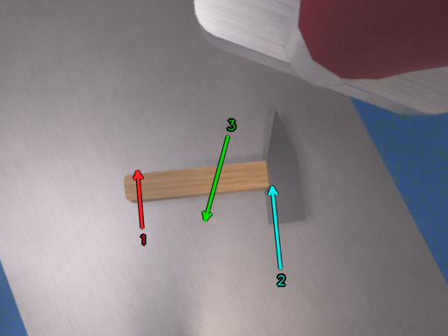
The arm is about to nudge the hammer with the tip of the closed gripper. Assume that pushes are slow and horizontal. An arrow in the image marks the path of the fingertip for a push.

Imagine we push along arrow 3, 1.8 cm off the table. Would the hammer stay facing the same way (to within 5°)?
No
